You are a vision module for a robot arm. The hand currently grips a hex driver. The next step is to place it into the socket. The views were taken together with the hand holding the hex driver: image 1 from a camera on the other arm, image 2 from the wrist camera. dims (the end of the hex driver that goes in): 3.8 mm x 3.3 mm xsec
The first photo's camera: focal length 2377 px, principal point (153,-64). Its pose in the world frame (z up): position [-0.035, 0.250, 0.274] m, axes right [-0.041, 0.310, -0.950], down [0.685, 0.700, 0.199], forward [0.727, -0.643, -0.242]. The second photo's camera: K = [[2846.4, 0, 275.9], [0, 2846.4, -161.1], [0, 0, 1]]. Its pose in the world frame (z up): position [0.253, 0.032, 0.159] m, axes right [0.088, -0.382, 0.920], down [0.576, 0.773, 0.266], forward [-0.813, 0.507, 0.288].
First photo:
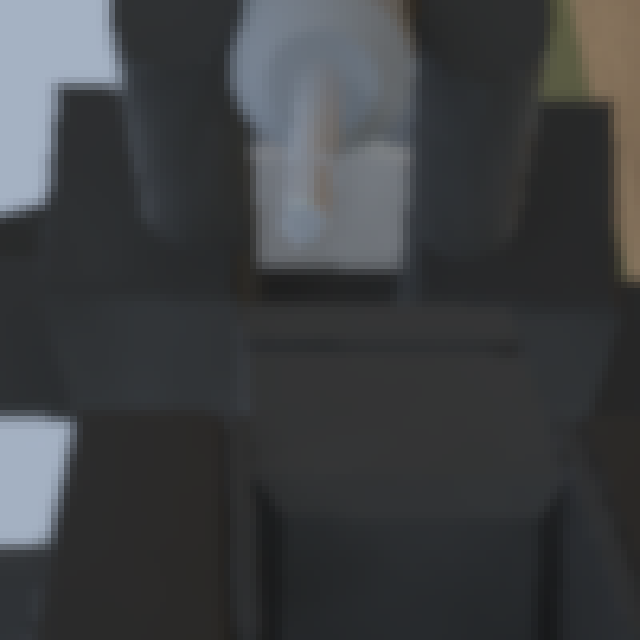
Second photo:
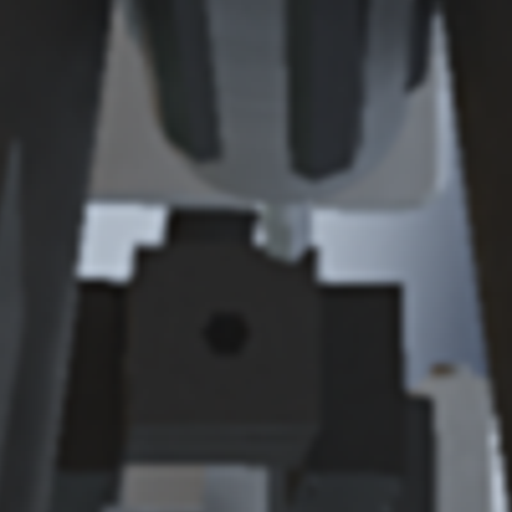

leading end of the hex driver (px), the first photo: (305,223)
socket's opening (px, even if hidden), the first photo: (370,423)
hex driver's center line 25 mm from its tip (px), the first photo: (317,112)
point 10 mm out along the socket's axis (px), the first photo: (359,356)
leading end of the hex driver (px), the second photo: (286,236)
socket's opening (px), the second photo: (226,333)
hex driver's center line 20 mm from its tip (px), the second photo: (283,154)
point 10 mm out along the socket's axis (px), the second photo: (234,308)
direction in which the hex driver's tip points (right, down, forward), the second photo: [0.01, 0.39, 0.92]
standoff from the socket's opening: 34.4 mm
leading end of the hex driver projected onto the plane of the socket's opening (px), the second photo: (253,331)
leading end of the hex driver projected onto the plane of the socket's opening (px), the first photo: (333,420)
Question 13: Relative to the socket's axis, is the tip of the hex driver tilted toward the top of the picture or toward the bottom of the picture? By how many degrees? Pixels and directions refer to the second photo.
2 deg down
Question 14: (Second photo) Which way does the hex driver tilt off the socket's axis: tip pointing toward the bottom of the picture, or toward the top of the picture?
down
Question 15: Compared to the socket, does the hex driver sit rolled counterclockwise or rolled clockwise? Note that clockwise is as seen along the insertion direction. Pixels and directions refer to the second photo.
clockwise
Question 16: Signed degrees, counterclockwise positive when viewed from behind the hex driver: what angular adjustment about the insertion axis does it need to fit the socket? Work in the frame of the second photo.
+18
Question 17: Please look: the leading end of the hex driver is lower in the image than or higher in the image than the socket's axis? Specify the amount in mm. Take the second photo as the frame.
0.1 mm higher
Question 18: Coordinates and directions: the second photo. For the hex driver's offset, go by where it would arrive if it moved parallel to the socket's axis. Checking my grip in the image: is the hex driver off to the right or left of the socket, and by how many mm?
Right, 2.2 mm
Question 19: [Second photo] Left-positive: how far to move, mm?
2.2 mm
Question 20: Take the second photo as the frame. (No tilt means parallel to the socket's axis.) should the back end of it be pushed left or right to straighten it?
right
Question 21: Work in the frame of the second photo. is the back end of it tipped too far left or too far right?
left
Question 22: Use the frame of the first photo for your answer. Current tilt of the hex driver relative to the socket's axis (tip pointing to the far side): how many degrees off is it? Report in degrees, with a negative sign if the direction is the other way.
1
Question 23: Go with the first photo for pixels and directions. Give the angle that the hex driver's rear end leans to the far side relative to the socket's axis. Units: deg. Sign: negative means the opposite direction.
-1
